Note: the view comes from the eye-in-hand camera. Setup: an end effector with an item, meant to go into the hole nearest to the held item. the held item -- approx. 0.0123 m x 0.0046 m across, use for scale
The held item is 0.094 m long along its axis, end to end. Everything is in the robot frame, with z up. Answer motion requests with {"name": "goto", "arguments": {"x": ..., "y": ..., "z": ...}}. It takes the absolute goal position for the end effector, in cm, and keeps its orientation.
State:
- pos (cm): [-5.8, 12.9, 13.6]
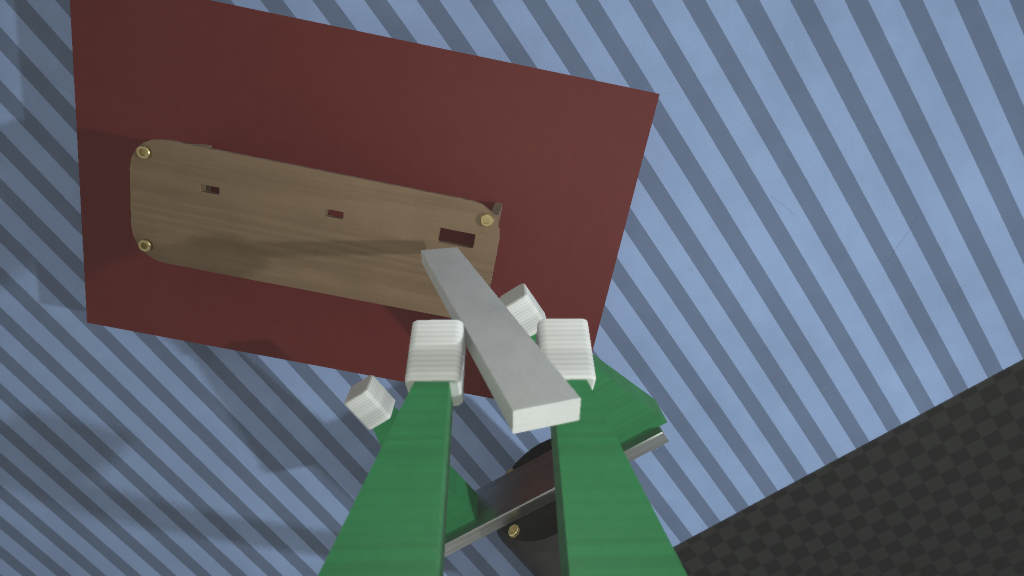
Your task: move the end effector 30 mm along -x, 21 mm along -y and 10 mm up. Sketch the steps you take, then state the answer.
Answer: Now at [-5.8, 12.9, 13.6]
Move by [-3.0, -2.1, 1.0]
x: -5.8 - 3.0 = -8.8
y: 12.9 - 2.1 = 10.8
z: 13.6 + 1.0 = 14.6
=> {"name": "goto", "arguments": {"x": -8.8, "y": 10.8, "z": 14.6}}
